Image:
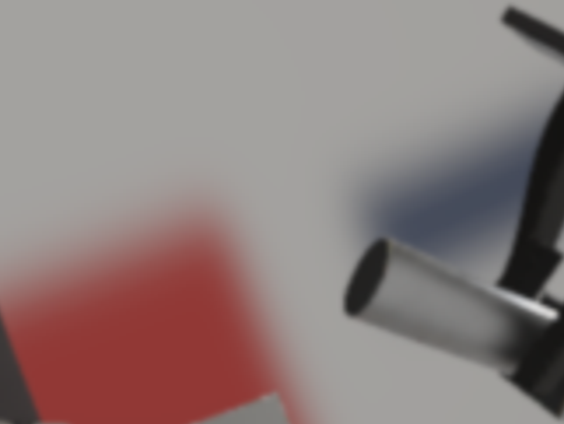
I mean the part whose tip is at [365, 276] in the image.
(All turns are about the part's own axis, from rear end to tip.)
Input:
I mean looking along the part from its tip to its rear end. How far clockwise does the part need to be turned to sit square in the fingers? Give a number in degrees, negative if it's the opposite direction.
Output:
9

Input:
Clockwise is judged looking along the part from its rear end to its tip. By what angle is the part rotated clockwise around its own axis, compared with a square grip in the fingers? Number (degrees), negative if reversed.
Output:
9

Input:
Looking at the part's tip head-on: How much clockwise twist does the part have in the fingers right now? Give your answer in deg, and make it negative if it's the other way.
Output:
-9

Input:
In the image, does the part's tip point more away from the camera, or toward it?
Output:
toward
